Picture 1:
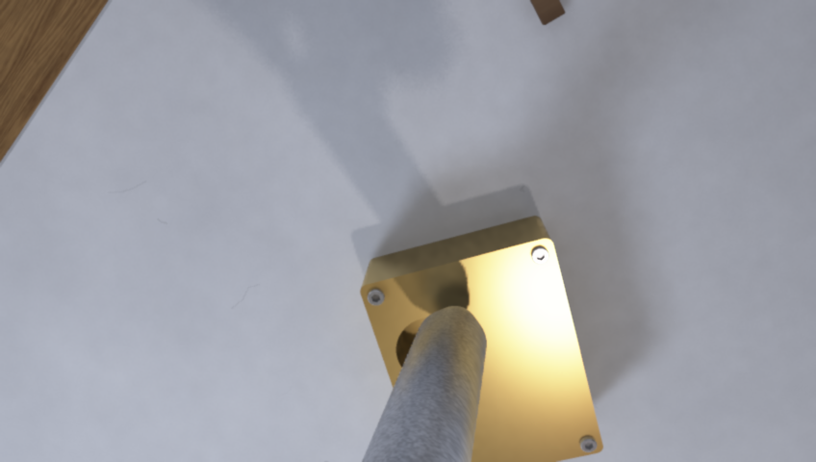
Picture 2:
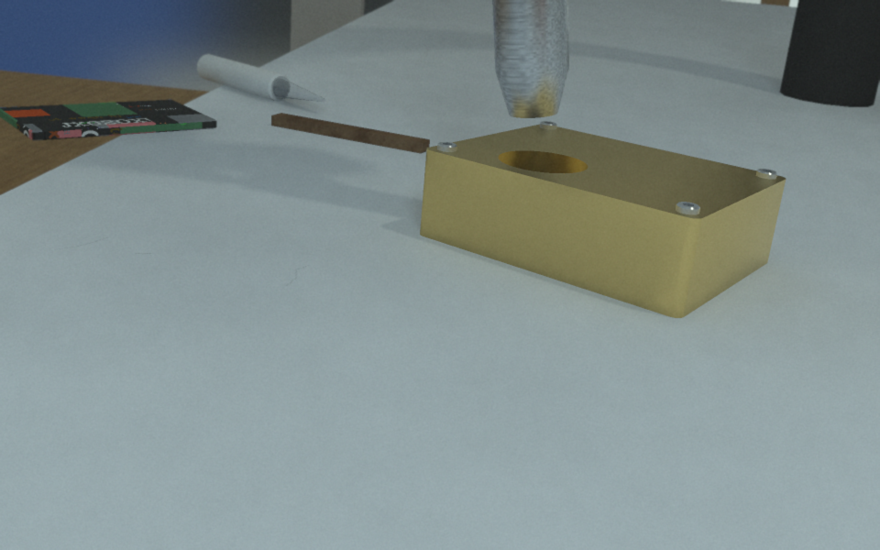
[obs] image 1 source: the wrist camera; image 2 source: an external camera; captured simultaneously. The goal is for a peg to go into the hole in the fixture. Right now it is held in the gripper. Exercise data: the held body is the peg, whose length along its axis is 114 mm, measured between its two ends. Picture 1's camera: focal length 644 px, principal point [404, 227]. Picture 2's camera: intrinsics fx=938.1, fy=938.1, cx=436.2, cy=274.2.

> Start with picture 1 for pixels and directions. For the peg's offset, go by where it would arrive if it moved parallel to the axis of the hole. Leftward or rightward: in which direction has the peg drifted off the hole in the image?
Rightward

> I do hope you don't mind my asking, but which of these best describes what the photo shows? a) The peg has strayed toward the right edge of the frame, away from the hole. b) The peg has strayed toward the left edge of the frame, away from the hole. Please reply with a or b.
a

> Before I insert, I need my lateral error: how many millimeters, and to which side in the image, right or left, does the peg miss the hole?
8 mm, right

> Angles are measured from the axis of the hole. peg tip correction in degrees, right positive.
-6.5

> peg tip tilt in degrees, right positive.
6.5

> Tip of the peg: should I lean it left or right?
Left.

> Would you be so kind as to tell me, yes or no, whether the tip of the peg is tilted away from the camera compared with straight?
Yes

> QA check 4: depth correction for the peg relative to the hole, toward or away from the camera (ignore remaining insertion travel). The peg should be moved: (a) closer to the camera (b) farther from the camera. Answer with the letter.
b

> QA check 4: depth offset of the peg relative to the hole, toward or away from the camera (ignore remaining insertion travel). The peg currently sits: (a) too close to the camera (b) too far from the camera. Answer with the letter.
a
